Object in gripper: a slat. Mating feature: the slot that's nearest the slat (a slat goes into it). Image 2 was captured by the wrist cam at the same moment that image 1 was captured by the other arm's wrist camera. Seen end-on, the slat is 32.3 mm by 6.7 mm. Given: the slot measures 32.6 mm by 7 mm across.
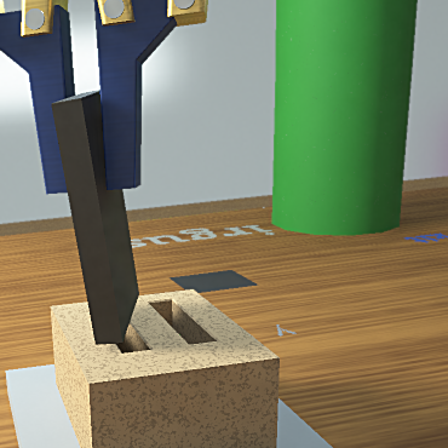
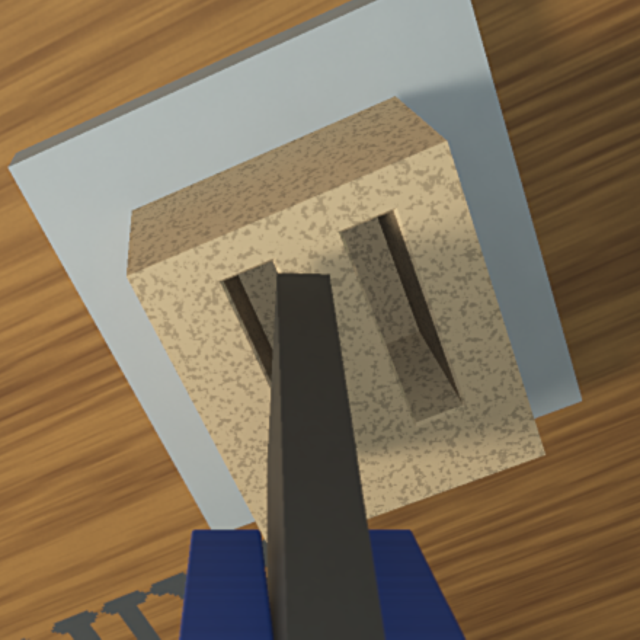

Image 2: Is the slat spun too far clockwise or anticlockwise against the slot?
clockwise

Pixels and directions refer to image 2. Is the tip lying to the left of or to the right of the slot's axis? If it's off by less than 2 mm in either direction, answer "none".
none

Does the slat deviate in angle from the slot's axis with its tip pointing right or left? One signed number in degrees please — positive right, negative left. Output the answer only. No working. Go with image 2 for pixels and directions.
7

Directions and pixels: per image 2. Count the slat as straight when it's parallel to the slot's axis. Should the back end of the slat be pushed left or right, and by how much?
Right, 7°
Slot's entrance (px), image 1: (119, 326)
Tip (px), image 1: (119, 317)
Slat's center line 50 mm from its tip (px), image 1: (86, 125)
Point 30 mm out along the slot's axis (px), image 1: (114, 214)
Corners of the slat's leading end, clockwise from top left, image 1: (116, 296), (139, 294), (122, 343), (95, 345)
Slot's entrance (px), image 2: (292, 369)
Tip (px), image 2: (295, 378)
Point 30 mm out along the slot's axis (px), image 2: (332, 514)
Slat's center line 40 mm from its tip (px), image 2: (309, 615)
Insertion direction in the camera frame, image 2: [-0.04, -0.43, 0.90]
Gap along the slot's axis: 2.5 mm
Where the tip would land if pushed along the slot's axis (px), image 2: (293, 369)
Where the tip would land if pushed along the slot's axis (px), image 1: (119, 326)

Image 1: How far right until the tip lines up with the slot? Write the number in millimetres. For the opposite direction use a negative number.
-0.1
